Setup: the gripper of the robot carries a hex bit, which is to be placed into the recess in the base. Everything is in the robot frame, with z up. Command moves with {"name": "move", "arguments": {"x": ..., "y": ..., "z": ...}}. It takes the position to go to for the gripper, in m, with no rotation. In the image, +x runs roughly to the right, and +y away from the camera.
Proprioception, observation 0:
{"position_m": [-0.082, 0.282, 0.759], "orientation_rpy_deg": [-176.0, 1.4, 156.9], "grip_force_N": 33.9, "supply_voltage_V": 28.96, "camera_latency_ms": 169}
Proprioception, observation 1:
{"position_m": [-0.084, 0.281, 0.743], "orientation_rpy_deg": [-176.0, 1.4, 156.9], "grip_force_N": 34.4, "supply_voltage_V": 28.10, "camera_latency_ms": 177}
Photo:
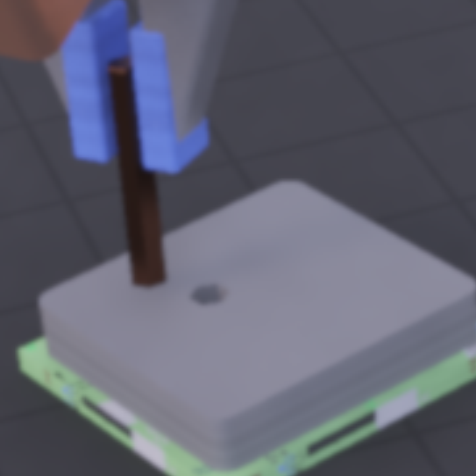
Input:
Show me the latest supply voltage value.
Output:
28.10 V
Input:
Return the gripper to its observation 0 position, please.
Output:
{"name": "move", "arguments": {"x": -0.082, "y": 0.282, "z": 0.759}}
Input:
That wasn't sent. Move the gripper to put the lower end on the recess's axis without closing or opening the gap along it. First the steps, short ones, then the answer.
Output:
Now at [-0.084, 0.281, 0.743]
Move by [0.012, -0.002, 0.000]
x: -0.084 + 0.012 = -0.072
y: 0.281 - 0.002 = 0.279
z: 0.743 + 0.000 = 0.743
=> {"name": "move", "arguments": {"x": -0.072, "y": 0.279, "z": 0.743}}
